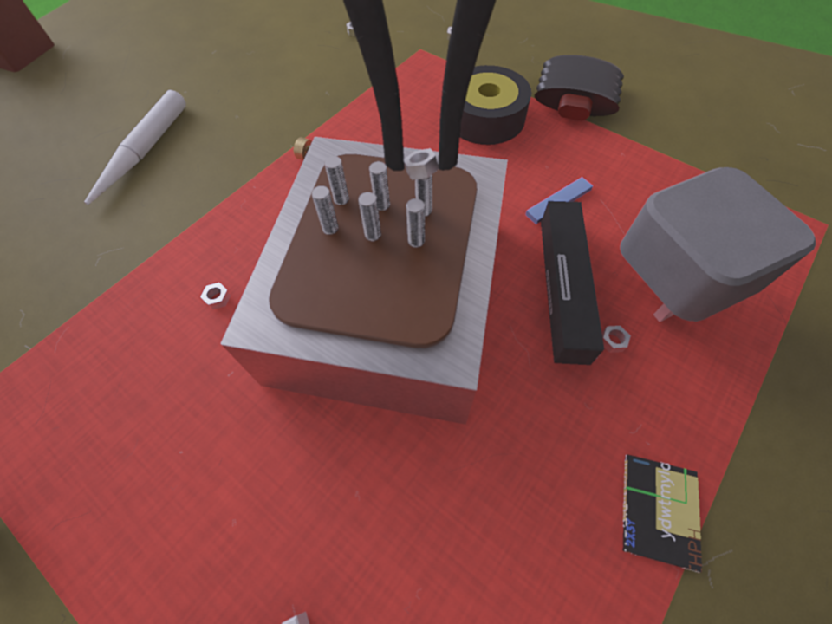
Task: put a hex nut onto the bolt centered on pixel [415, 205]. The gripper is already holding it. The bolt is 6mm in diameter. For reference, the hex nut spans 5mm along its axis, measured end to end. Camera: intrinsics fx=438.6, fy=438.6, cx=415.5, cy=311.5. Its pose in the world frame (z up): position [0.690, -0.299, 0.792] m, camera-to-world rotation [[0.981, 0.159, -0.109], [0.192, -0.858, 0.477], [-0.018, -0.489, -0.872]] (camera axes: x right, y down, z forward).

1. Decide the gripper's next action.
Swing the hex nut's top 14° right and 15° towards the camera, pivoting on its lower end. Move the hex nut 2.7 mm left and 12.1 mm towards the camera. Then slide it straight on.

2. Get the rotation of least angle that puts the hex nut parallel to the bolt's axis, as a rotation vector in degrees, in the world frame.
[11, 17, 0]

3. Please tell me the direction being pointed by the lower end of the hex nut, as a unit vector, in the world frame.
[0.29, -0.19, -0.94]

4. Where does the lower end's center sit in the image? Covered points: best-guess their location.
x=423, y=171

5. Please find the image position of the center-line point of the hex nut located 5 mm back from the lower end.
x=419, y=157

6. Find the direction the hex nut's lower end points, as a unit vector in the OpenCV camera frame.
[0.26, 0.67, 0.69]

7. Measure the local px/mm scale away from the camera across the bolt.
2.3

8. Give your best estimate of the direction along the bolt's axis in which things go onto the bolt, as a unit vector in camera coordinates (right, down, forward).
[0.02, 0.49, 0.87]

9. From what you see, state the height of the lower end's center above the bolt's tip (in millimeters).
2.7

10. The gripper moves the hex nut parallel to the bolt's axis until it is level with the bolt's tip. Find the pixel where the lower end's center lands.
x=423, y=177
